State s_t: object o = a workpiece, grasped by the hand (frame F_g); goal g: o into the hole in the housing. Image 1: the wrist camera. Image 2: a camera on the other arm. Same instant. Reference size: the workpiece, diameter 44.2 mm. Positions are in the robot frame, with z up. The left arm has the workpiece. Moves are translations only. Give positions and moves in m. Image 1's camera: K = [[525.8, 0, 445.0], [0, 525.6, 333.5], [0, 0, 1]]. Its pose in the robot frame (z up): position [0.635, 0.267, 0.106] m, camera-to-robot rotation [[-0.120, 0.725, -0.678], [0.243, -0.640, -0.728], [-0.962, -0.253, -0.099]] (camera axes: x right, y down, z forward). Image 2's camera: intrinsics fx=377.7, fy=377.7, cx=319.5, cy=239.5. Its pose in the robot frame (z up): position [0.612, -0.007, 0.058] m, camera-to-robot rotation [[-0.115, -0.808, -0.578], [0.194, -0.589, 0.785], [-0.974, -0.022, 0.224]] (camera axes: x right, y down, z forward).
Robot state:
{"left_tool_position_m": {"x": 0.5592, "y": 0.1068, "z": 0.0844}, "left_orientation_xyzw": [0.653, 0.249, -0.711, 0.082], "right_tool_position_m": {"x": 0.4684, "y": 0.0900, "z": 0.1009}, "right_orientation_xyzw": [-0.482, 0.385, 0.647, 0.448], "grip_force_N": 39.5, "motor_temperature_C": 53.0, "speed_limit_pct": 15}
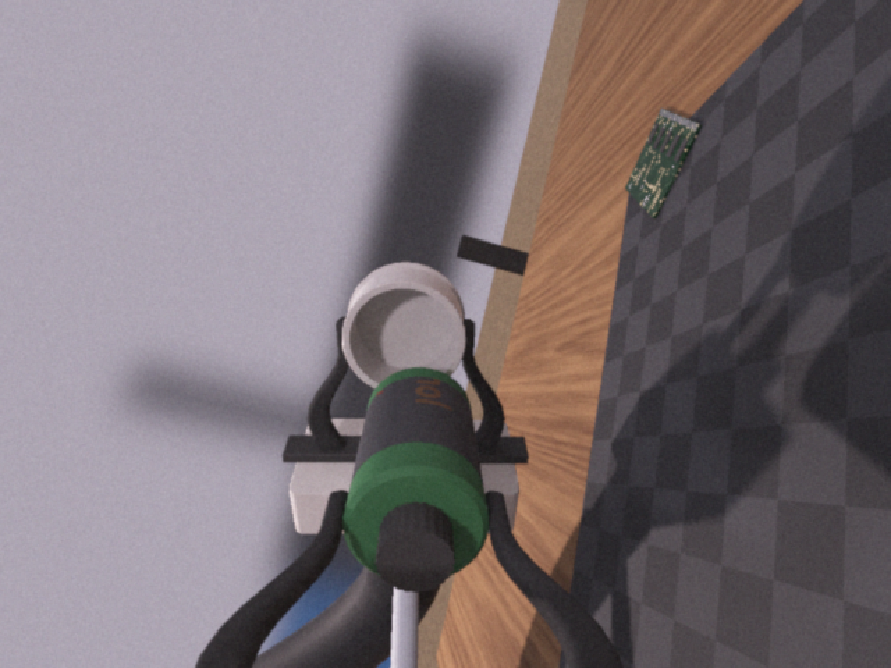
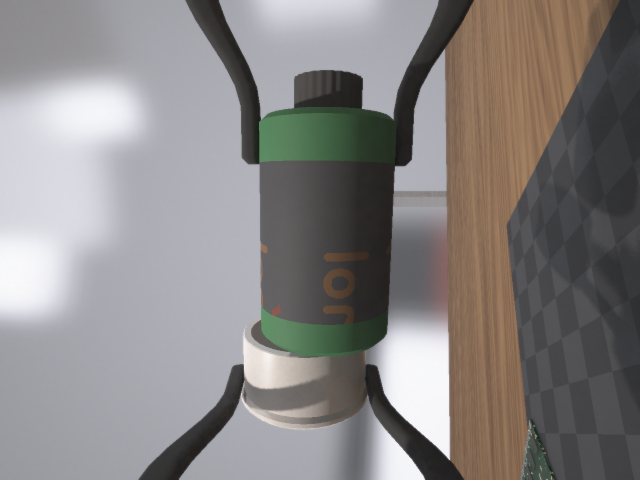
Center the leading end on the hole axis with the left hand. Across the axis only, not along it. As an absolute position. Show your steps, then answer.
Now at {"x": 0.5592, "y": 0.1068, "z": 0.0844}
Move by {"x": -0.0116, "y": 0.0230, "z": 0.0139}
x: 0.5592 - 0.0116 = 0.5476
y: 0.1068 + 0.0230 = 0.1298
z: 0.0844 + 0.0139 = 0.0983
=> {"x": 0.5476, "y": 0.1298, "z": 0.0983}

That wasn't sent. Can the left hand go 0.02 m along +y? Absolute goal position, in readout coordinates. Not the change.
{"x": 0.5592, "y": 0.1268, "z": 0.0844}
